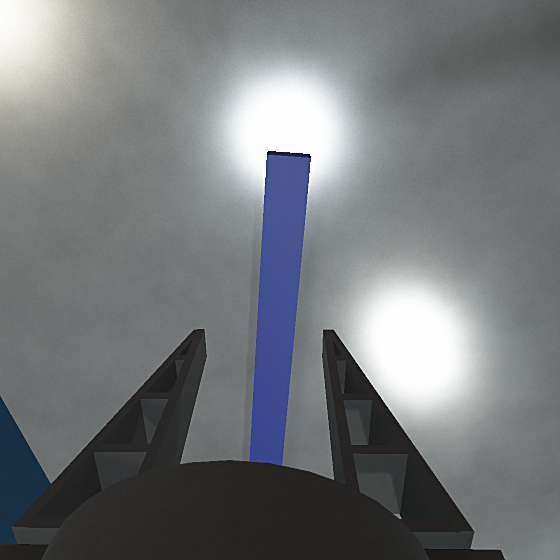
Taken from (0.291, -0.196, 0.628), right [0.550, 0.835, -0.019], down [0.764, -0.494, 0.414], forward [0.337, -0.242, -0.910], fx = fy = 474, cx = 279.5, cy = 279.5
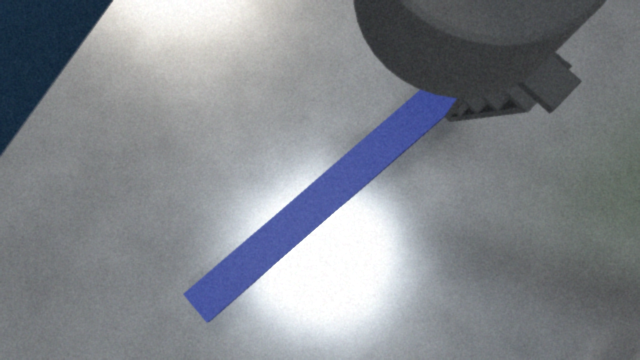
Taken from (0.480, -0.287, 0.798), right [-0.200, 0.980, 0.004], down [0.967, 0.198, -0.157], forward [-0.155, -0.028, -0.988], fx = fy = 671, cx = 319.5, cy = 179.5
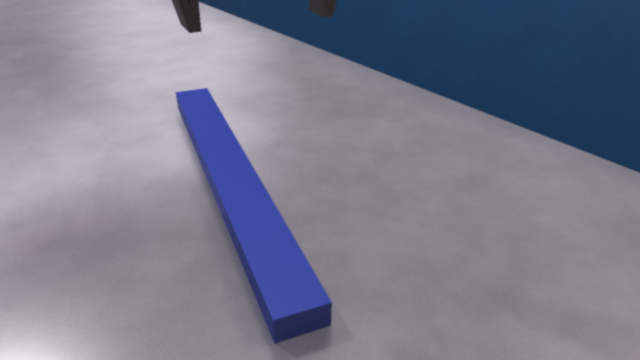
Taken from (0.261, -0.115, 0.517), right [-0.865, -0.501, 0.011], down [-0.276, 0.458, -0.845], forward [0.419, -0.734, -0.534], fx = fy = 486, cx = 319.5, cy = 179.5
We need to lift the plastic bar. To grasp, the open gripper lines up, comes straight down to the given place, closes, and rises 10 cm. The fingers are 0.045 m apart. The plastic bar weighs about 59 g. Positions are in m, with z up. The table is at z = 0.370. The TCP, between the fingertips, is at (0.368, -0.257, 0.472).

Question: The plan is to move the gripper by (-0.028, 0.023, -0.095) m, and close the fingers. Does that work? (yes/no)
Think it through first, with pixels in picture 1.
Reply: Open fingertips: (236, 191) and (320, 190)
Their height above the table: 0.008 m
Way in: clear.
The fingers overlap it by 0.005 m from their tips.
Width at the pads: 0.022 m
Once gripped, the pads press on it head-on.
Weight: about 59 g
Center of mass: (274, 340), 0.095 m horizontally from the middle of where it's gripped
The pads can hold that.
Answer: yes

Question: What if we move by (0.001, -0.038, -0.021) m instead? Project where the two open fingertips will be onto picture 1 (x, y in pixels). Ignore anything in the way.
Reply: (147, 358) and (248, 358)

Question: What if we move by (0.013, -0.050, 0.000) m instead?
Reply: (128, 419) and (235, 420)

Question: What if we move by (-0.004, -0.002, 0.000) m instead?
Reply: (196, 338) and (314, 338)

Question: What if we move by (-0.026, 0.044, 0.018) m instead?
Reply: (258, 247) and (403, 247)
